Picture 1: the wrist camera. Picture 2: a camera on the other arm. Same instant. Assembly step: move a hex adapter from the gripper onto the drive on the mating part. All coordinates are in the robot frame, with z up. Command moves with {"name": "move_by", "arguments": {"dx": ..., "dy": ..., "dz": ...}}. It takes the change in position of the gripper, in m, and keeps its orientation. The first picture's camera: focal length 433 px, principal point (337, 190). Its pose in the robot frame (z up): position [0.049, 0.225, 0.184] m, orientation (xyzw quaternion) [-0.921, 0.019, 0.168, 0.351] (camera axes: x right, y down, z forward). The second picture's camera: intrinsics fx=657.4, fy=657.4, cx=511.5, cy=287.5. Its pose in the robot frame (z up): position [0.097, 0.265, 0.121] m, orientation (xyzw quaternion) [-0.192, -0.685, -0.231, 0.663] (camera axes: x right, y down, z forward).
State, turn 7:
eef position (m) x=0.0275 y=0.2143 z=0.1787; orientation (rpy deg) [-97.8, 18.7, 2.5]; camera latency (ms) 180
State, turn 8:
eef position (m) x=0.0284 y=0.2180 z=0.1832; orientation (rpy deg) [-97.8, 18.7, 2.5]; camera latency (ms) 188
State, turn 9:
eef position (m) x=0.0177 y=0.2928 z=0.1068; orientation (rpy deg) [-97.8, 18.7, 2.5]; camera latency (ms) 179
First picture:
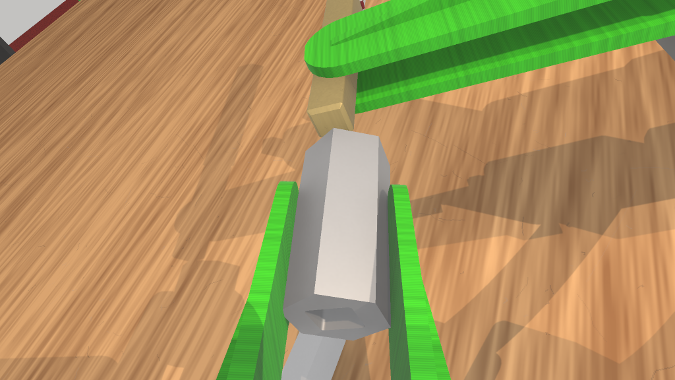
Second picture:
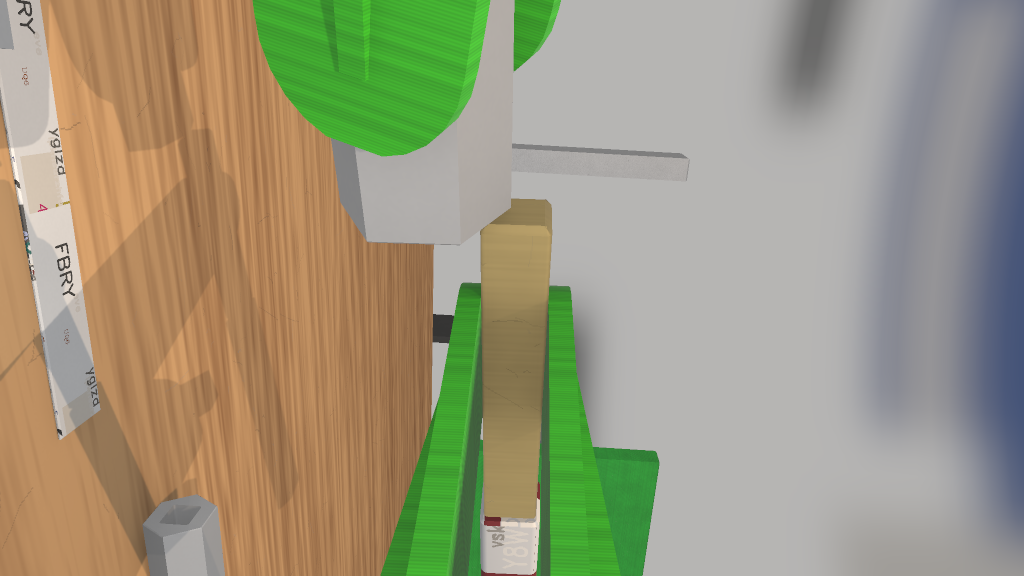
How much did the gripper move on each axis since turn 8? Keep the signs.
x=-0.0107 y=0.0748 z=-0.0764
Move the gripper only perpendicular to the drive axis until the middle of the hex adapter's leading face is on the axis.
{"name": "move_by", "arguments": {"dx": -0.0008, "dy": -0.0003, "dz": 0.0124}}
